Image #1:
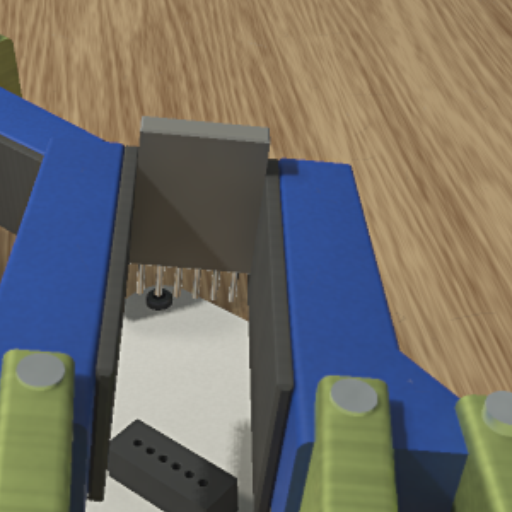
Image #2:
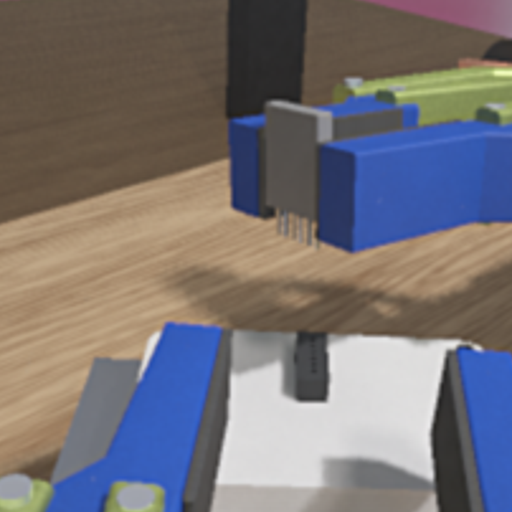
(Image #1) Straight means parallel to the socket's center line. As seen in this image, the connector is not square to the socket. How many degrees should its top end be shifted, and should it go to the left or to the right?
7.6 degrees, to the left
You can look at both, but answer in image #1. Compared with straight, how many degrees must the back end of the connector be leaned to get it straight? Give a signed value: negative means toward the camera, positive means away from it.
+2.8°
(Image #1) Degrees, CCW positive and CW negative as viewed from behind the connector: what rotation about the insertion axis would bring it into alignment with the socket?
-39.4°
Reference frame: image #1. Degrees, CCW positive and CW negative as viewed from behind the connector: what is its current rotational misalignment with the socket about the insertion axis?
39.4°
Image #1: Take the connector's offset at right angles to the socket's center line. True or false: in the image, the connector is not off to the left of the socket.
True
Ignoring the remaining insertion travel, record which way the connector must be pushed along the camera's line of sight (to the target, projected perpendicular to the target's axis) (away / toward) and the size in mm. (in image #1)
Toward, 3 mm
